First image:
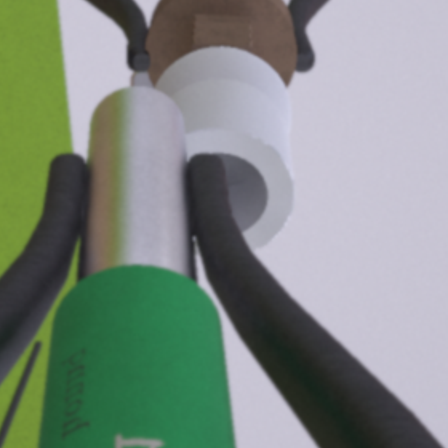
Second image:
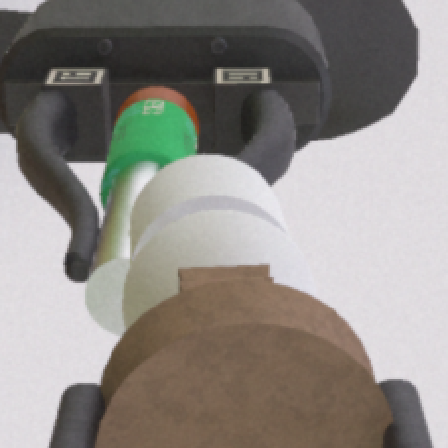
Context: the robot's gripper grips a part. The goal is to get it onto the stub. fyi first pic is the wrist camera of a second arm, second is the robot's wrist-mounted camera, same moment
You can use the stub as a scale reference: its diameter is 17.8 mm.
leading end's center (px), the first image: (218, 195)
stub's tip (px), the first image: (137, 128)
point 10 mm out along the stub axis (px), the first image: (137, 104)
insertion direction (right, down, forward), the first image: [0.00, 0.47, -0.88]
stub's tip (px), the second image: (128, 298)
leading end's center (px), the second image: (206, 228)
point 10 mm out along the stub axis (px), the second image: (124, 320)
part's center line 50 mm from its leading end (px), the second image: (225, 340)
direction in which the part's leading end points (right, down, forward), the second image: [-0.09, -0.48, 0.87]
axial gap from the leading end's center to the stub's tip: 1 mm
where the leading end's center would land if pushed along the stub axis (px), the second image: (206, 225)
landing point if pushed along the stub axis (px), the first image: (219, 199)
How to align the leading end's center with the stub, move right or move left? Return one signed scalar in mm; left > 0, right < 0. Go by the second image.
14
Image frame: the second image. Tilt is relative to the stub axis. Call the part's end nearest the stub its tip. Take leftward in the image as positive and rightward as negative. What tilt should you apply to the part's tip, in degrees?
-4.4°
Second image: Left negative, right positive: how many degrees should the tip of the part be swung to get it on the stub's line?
4.4°
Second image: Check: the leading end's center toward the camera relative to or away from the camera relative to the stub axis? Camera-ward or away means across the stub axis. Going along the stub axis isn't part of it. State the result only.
toward
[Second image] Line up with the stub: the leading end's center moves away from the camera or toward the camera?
away
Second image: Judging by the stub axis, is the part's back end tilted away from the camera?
no
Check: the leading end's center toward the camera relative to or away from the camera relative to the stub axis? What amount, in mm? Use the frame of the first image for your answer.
away, 17 mm
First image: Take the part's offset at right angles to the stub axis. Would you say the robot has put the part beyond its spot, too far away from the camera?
Yes
